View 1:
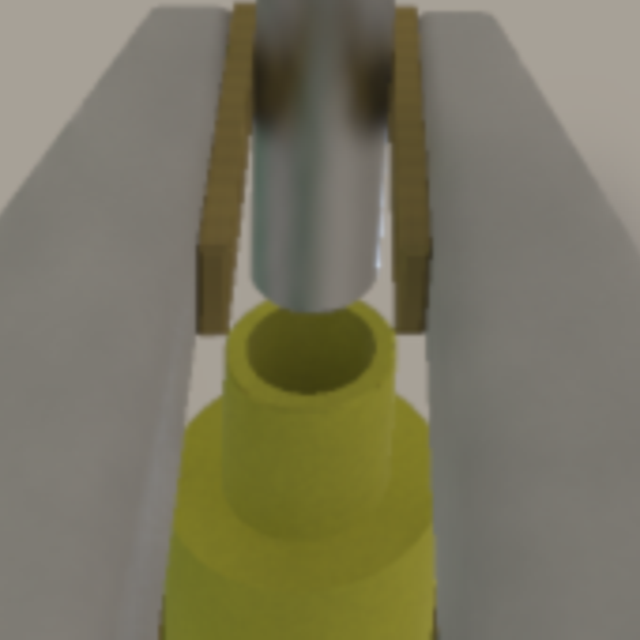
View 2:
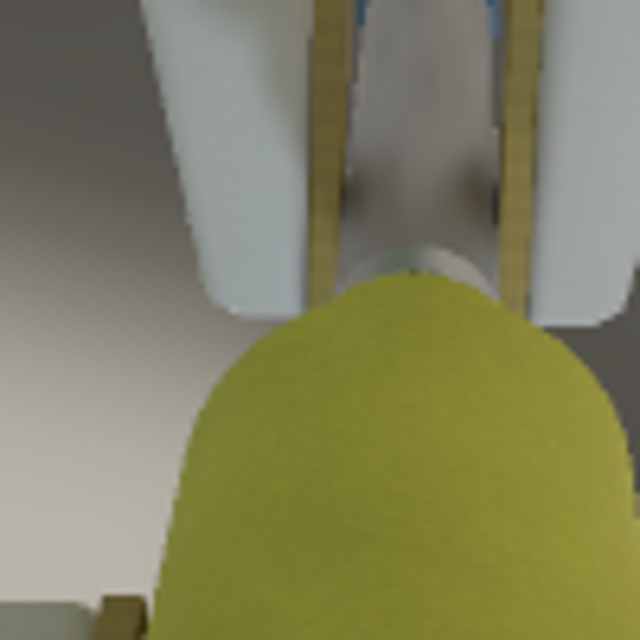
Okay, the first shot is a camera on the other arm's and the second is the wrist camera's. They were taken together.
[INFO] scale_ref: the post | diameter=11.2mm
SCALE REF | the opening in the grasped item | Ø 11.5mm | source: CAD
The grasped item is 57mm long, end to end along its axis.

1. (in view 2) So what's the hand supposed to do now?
It's lined up and straight, so guide it straight on.

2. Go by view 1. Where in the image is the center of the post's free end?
(314, 278)

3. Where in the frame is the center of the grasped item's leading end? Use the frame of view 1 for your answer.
(311, 346)

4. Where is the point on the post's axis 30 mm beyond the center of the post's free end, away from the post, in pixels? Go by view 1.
(303, 536)

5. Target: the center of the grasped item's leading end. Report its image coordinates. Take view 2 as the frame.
(413, 382)

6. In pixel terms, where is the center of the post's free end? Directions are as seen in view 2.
(415, 331)

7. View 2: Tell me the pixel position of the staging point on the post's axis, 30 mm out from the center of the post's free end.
(405, 564)

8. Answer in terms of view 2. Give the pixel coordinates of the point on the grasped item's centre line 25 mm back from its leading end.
(404, 589)

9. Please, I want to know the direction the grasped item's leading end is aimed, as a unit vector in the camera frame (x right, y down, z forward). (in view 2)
[-0.09, -0.36, 0.93]

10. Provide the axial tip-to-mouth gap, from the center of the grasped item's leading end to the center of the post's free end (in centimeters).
0.75 cm

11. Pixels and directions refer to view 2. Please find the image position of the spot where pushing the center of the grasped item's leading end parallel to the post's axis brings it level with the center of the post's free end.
(415, 332)

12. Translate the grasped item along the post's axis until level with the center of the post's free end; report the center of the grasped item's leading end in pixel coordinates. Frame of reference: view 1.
(314, 278)
